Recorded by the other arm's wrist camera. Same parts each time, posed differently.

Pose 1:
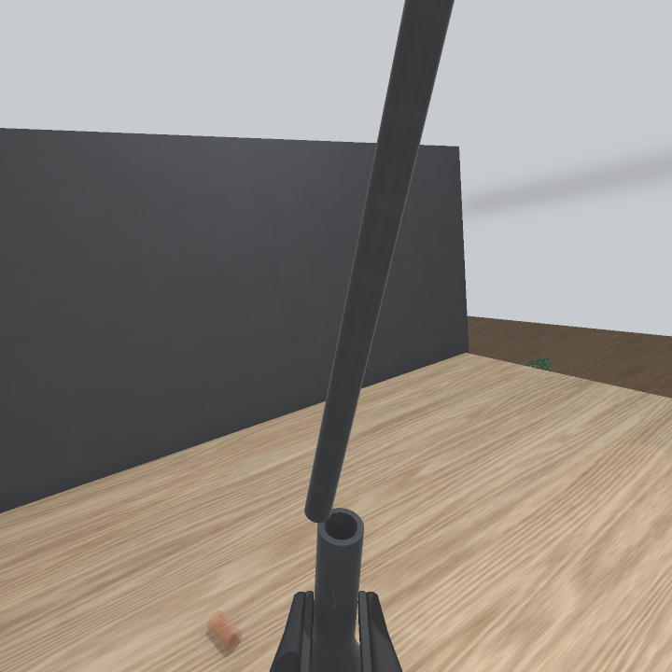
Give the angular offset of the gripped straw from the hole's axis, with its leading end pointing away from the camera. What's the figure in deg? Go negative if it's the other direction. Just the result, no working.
7
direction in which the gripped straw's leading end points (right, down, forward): [-0.18, 0.91, 0.36]

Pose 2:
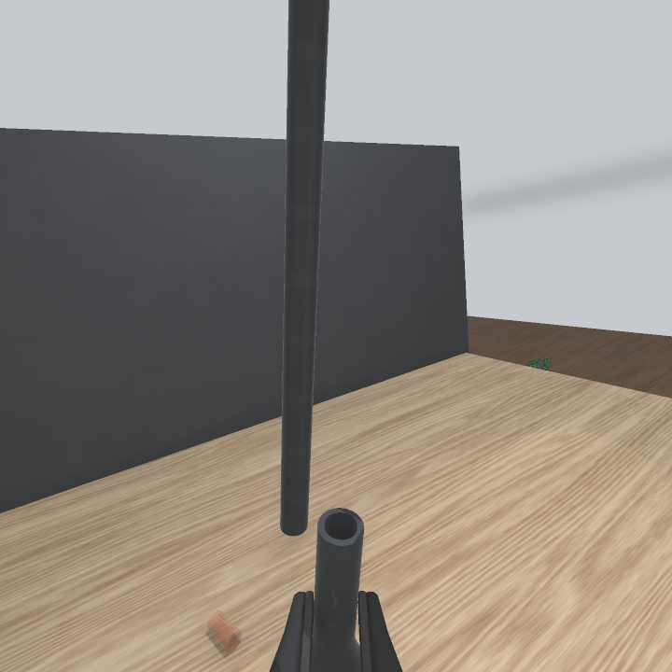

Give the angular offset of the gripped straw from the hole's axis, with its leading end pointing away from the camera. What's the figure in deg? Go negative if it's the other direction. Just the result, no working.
0
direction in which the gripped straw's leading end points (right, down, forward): [-0.06, 0.97, 0.25]

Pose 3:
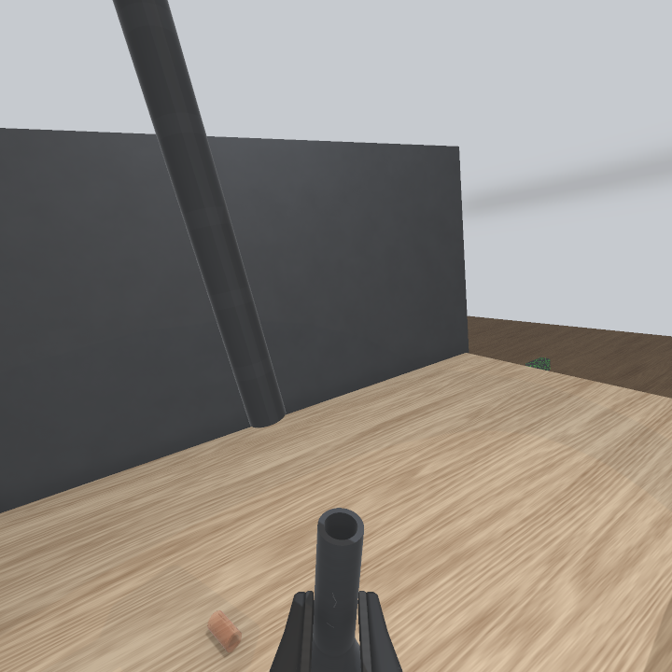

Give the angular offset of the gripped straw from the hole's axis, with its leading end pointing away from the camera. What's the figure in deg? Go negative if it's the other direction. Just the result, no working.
1
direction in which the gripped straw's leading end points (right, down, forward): [0.21, 0.94, 0.26]

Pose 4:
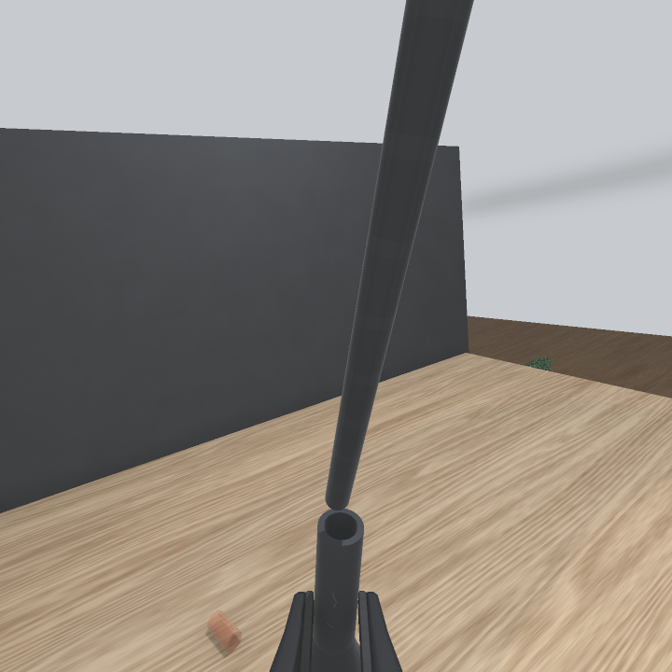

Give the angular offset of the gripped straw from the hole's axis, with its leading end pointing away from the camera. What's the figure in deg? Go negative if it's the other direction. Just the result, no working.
21
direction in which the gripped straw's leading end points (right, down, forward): [-0.11, 0.81, 0.58]

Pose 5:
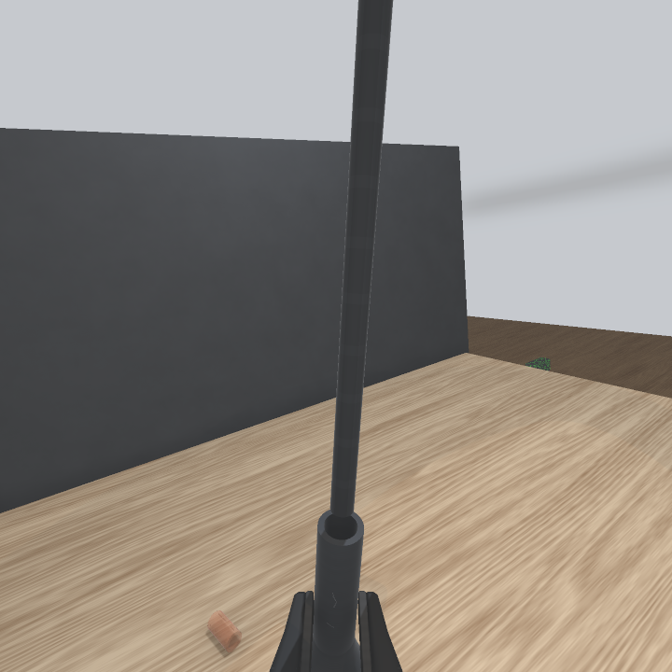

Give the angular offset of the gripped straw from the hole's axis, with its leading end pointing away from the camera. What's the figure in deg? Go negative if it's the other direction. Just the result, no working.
0
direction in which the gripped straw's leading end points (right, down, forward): [-0.05, 0.97, 0.25]

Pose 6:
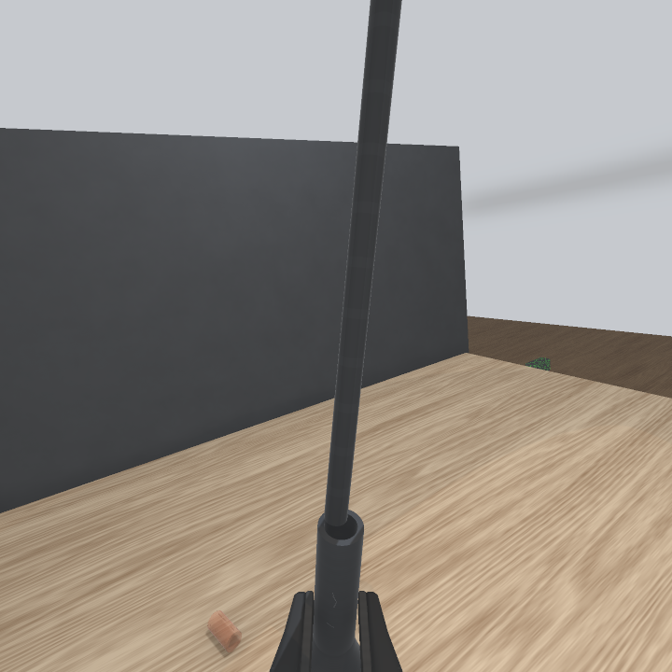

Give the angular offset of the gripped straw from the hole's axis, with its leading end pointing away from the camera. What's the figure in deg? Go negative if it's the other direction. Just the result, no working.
-3
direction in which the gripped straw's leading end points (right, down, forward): [-0.09, 0.98, 0.19]

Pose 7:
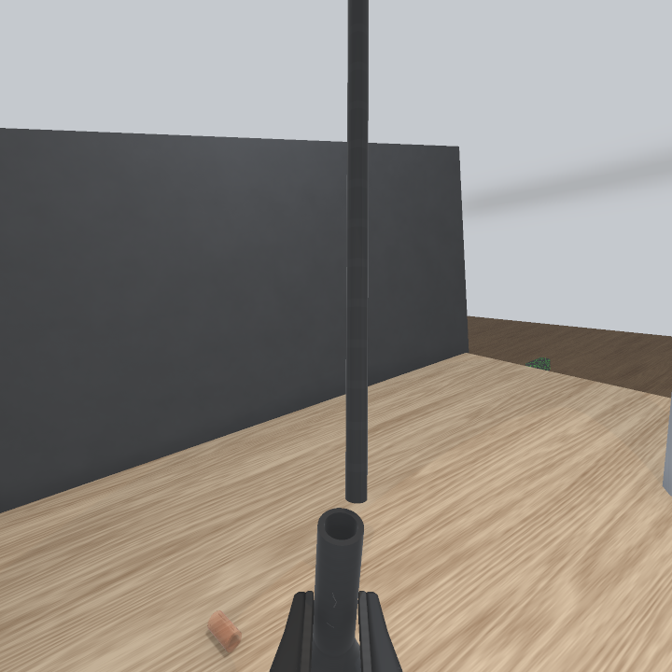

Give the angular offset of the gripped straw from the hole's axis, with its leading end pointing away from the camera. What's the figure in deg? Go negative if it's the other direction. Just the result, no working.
-16
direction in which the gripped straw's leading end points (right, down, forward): [-0.01, 1.00, -0.04]

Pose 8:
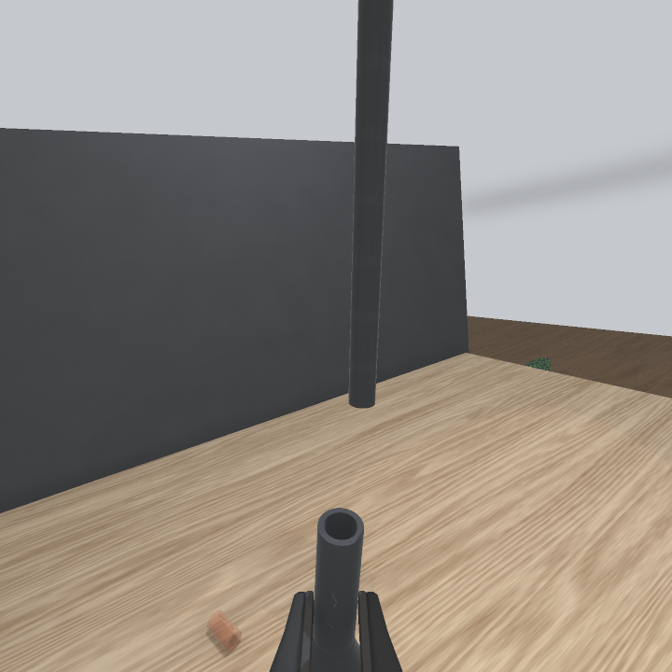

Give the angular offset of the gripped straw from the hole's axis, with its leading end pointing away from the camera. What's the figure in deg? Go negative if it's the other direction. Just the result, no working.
0
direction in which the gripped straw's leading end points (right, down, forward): [-0.01, 0.97, 0.24]
